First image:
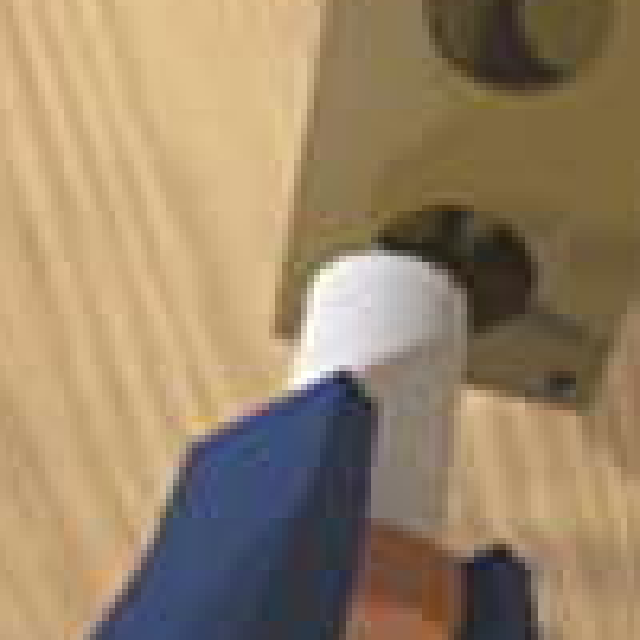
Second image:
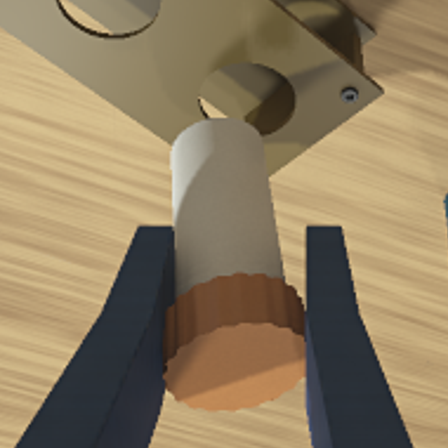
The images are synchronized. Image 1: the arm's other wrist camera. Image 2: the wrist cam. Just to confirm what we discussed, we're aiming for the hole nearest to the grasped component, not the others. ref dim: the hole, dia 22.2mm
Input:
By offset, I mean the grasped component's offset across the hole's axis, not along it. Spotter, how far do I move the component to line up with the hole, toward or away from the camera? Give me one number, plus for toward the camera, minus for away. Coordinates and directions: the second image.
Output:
+4 mm

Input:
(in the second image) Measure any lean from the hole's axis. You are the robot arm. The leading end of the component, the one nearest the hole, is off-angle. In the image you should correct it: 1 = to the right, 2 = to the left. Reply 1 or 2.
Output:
1

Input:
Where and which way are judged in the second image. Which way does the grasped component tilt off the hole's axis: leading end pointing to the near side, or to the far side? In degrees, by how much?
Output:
Near side, 1 degree

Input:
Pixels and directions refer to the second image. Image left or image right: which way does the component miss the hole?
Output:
Image left

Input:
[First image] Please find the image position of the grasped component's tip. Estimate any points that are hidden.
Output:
(390, 301)

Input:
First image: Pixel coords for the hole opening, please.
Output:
(453, 272)

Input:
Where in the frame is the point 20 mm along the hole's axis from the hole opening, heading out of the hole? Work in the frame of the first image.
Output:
(428, 373)

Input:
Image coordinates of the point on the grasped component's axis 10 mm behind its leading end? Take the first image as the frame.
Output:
(380, 363)

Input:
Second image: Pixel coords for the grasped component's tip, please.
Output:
(217, 147)

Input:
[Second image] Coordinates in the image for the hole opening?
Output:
(247, 101)

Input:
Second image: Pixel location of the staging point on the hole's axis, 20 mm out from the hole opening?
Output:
(241, 168)

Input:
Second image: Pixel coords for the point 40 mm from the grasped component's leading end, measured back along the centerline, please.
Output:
(234, 320)

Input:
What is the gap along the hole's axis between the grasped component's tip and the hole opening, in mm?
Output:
11 mm

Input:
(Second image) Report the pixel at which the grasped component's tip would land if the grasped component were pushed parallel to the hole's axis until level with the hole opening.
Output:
(221, 113)

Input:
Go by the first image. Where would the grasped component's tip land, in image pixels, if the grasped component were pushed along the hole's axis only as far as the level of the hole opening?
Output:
(405, 250)

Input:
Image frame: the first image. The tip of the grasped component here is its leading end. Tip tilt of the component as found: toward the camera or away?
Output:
As found, the tip is tilted 8° toward the camera.

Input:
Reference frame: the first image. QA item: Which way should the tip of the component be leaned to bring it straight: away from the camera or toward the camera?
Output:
The tip should be leaned 8° away from the camera.
